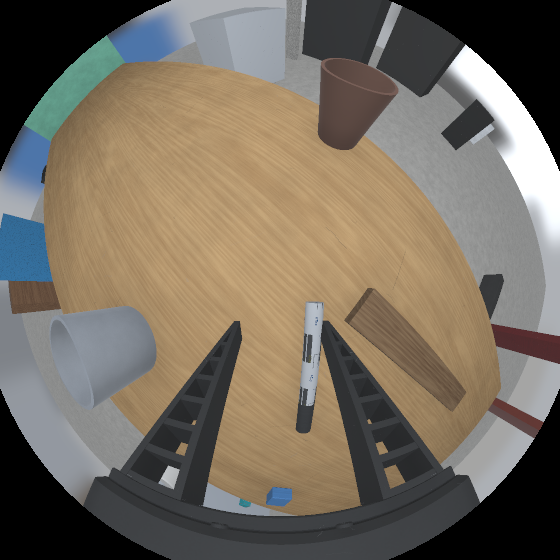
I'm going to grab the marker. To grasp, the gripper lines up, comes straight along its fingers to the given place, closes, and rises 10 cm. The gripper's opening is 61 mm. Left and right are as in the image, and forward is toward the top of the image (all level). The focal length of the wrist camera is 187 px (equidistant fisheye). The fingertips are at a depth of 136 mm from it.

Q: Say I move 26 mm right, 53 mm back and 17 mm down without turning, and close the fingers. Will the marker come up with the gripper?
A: Yes

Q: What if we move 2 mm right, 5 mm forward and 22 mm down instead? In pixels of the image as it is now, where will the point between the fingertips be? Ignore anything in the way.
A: (283, 319)

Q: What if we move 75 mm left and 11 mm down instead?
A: (194, 324)
